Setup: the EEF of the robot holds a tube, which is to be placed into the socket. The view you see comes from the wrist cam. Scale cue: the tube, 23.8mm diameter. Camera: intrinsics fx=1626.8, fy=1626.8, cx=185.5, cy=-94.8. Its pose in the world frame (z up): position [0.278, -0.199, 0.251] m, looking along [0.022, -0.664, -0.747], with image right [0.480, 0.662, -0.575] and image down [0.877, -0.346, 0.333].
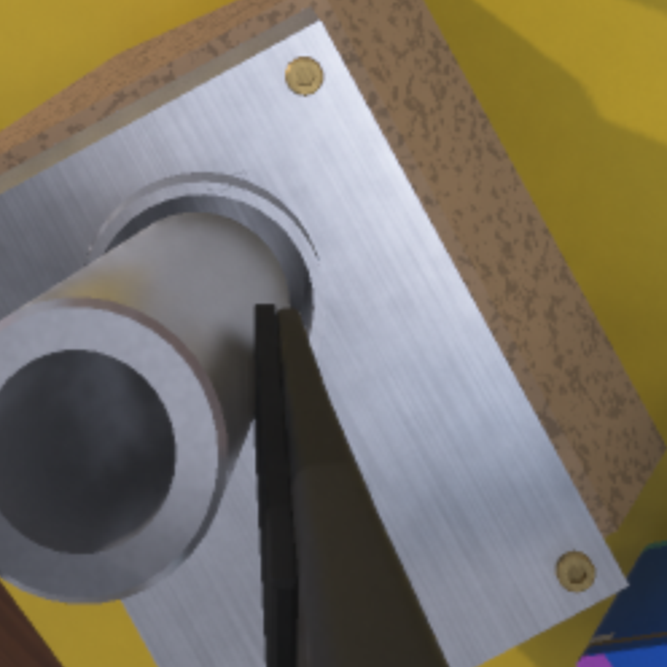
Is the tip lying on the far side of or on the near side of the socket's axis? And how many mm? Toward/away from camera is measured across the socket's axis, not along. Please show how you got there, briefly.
Tip at (197, 305), socket at (202, 305)
Gap along the axis ≈ 4.6 mm
Pushed straight in, it lands at (198, 295)
Its miss has a component of 9.5 px to the near side
Scale that way ≈ 7.53 px/mm
Offset = 9.5 / 7.53 = 1.3 mm
Answer: Near side, 1.3 mm

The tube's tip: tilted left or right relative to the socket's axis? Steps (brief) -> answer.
Tip at (197, 305)
50 mm back along its center line: (138, 376)
If it were straight, that would be at (195, 446)
The difference has a component of 57.4 px left
At about 10.17 px/mm, that's 57.4 / 10.17 = 5.6 mm
Its tail end leans asin(5.6 / 50) = 6° that way, so its tip points right
Answer: Right

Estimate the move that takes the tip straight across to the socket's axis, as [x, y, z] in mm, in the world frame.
[1.4, -0.1, 0.1]

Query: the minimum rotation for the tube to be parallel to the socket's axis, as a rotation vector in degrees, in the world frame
[-2, 7, -6]

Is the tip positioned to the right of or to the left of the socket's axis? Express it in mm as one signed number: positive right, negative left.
-0.6

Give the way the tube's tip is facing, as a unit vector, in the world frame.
[0.17, -0.61, -0.77]

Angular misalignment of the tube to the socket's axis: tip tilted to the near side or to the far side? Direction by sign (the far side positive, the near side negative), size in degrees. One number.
8

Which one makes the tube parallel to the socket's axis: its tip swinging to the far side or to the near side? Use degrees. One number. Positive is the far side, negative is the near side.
-8

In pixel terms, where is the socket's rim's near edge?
(203, 194)

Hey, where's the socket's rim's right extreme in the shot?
(313, 307)
